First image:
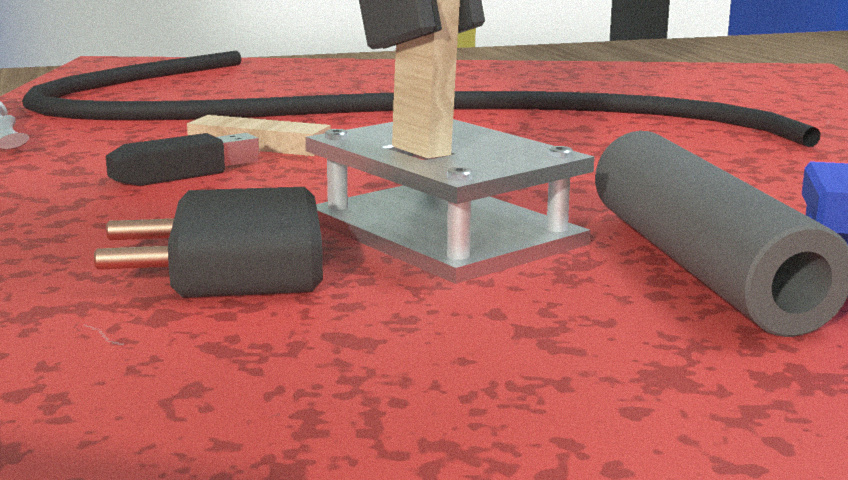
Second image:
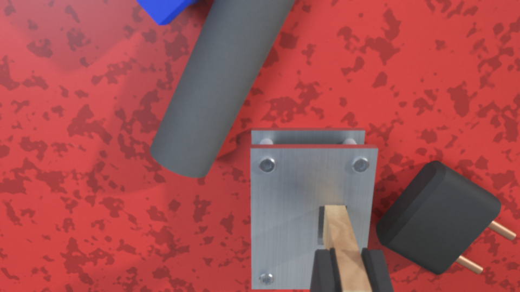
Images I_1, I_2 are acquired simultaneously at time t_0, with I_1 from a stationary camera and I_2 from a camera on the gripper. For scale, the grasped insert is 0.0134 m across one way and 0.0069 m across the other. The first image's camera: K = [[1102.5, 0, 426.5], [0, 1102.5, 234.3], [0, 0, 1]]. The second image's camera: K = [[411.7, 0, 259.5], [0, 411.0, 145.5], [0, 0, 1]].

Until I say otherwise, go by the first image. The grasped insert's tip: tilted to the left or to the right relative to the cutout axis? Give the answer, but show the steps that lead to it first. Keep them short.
Tip at [421, 150]
20 mm back along its center line: [425, 64]
If it were straight, that would be at [421, 64]
The difference has a component of 3.6 px to the right
At about 4.4 px/mm, that's 3.6 / 4.4 = 0.8 mm
Its rear end leans asin(0.8 / 20) = 2° that way, so its tip points to the left
Answer: left
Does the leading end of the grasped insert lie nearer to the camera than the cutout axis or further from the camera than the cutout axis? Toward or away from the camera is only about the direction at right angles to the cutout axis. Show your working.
The first image: tip at [421, 150], cutout at [418, 150]
The second image: tip at [333, 222], cutout at [331, 225]
Let g be the gap along the axis, d the offset away from the first image's camera, and s the offset to the right in the first image
s ≈ 0.6 mm
In the first image it looks 0.0 mm out along the axis: 0.97 g + 0.24 d = 0.0
In the second image it looks 1.0 mm across the axis (right is positive): -0.84 d - 0.55 s = 1.0
Solving: g = 0.4 mm, d = -1.6 mm
Answer: nearer
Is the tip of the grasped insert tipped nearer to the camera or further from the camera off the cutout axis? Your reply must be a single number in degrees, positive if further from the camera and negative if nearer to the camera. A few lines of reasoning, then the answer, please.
If it were straight, the grasped insert would be seen about 76° from end-on
It's seen about 77° from end-on
Its rear end leans 77 - 76 = 1° further from the camera, so its tip points nearer to the camera
Answer: -1
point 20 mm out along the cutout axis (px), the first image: [418, 65]
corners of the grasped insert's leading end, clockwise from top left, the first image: [391, 146], [414, 143], [451, 154], [427, 158]
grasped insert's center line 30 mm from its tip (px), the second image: [347, 277]
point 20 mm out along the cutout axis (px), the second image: [342, 260]
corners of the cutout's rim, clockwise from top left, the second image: [320, 206], [345, 206], [342, 244], [318, 244]
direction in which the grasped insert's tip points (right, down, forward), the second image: [0.04, -0.35, 0.94]
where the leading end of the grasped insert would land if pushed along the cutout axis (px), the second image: [333, 221]
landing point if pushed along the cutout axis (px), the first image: [421, 152]
